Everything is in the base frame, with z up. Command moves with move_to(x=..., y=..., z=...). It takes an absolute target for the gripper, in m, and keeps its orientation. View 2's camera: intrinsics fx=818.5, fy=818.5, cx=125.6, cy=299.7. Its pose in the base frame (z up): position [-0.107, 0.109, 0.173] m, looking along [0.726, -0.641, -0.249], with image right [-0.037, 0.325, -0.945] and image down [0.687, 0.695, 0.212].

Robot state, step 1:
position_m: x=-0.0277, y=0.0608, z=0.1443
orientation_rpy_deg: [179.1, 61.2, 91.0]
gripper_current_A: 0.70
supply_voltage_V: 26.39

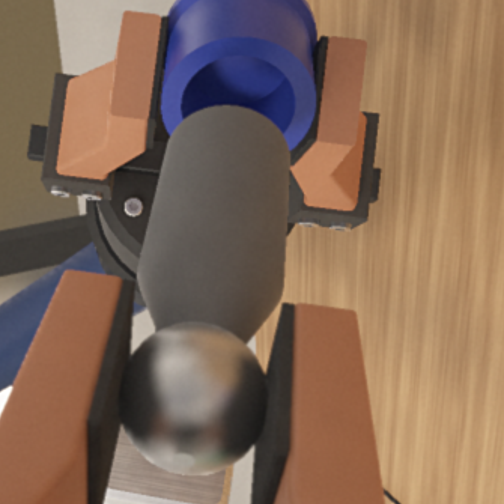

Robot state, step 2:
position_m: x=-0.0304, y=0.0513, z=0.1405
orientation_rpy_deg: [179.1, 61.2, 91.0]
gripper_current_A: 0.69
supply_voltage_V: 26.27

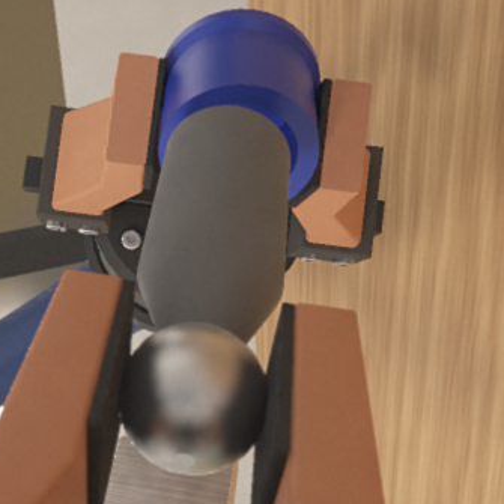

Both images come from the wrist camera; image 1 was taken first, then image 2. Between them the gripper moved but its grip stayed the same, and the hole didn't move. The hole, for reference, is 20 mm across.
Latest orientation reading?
[179.1, 61.2, 91.0]
